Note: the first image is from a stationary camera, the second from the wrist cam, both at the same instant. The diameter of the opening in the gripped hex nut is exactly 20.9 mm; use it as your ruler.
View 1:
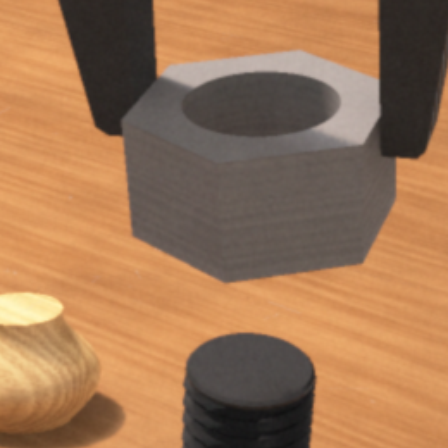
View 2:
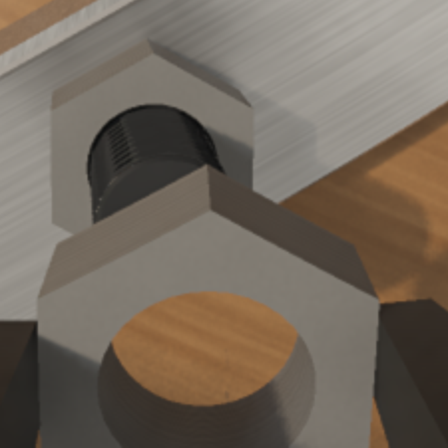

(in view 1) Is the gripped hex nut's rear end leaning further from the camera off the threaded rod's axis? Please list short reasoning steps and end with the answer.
If it were straight, the gripped hex nut would be seen about 61° from end-on
It's seen about 63° from end-on
Its rear end leans 63 - 61 = 2° further from the camera, so its leading end points nearer to the camera
Final answer: Yes
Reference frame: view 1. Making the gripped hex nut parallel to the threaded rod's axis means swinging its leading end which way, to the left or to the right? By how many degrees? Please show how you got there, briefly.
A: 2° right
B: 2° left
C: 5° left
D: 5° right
Leading end at [266, 219]
10 mm back along its center line: [263, 152]
If it were straight, that would be at [270, 153]
The difference has a component of 7.0 px to the left
At about 7.52 px/mm, that's 7.0 / 7.52 = 0.9 mm
Its rear end leans asin(0.9 / 10) = 5° that way, so its leading end points to the right
Final answer: C
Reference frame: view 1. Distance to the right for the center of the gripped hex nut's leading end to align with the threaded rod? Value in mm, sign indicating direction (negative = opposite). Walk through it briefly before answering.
Leading end at [266, 219], threaded rod at [250, 366]
Gap along the axis ≈ 26.4 mm
Pushed straight on, it lands at [256, 379]
Its miss has a component of 6.1 px to the right
Scale that way ≈ 6.81 px/mm
Offset = 6.1 / 6.81 = 0.9 mm
Final answer: -0.9
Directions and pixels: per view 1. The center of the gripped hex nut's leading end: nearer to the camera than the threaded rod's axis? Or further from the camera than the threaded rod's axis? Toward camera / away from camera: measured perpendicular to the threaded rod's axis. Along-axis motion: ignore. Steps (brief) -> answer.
View 1: leading end at [266, 219], threaded rod at [250, 366]
View 2: leading end at [204, 323], threaded rod at [168, 226]
Let g be the gap along the axis, d the offset away from view 1's camera, and s the offset to the right in view 1
s ≈ 0.9 mm
In view 1 it looks 20.0 mm out along the axis: 0.83 g + 0.56 d = 20.0
In view 2 it looks 11.6 mm out along the axis: 0.32 g - 0.95 d - 0.01 s = 11.6
Solving: g = 26.4 mm, d = -3.3 mm
Final answer: Nearer
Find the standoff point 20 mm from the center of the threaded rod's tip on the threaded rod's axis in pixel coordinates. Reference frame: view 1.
[257, 247]
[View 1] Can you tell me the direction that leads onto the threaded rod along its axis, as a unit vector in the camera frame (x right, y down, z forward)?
[-0.08, 0.79, 0.61]
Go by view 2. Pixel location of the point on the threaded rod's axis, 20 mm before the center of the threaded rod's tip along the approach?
[183, 278]
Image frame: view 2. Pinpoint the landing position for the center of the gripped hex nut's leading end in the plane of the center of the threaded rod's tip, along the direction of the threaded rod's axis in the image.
[181, 247]
